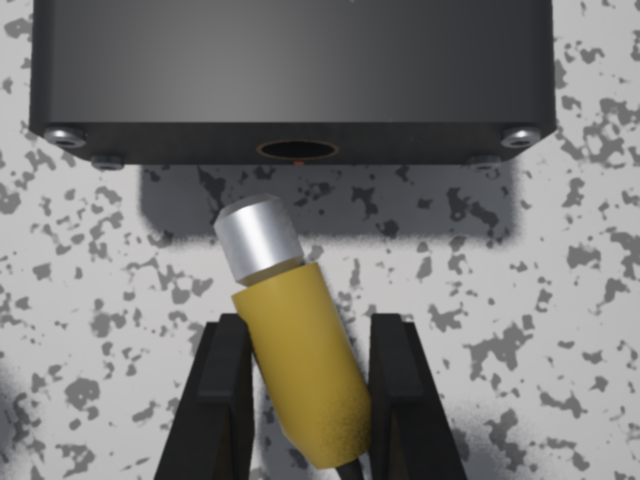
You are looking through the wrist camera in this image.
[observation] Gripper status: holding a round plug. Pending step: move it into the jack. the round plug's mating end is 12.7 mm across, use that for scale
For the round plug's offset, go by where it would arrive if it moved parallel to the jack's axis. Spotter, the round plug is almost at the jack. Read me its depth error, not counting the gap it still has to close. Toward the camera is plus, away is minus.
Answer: +2.0 mm
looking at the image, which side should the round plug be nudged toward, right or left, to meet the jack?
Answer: right
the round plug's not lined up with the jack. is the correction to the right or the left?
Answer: to the right
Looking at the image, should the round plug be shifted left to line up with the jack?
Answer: No
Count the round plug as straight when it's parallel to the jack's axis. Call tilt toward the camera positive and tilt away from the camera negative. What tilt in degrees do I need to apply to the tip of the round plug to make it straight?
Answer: +2.0°
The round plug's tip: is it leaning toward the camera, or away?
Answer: away
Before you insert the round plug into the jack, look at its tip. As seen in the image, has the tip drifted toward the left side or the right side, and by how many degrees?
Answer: The left side, 21.7 degrees
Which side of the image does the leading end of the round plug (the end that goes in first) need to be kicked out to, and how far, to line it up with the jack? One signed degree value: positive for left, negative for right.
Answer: -21.7°
